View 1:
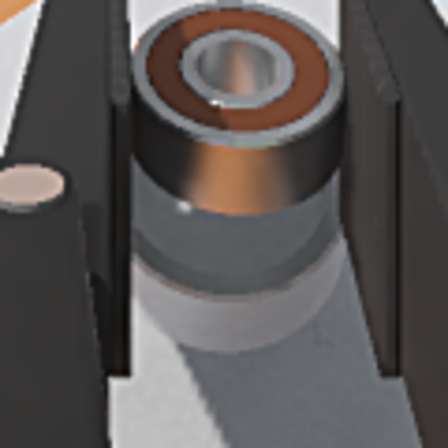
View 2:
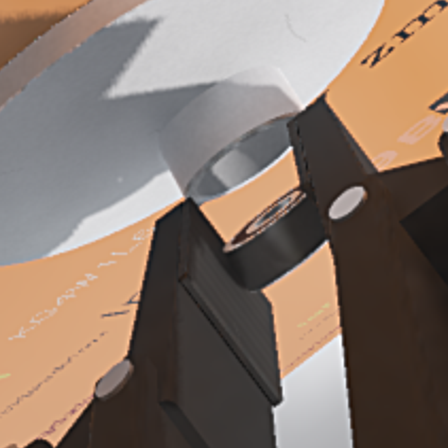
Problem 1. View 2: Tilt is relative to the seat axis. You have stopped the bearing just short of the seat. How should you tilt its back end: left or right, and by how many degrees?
Left, 3°

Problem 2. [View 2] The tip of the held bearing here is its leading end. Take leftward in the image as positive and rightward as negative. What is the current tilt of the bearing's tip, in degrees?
3°

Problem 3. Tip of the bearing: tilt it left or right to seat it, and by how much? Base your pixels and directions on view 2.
Right by 3°

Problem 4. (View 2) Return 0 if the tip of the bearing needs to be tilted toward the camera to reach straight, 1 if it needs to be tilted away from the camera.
1

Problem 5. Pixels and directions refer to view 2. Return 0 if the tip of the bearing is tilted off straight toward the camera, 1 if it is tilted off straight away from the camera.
0

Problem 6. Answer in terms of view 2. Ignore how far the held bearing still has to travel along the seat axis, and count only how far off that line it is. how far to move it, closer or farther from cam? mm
farther, 2 mm

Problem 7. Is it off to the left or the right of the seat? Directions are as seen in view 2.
left

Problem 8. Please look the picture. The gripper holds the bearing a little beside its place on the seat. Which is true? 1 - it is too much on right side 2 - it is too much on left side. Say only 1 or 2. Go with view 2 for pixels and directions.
2
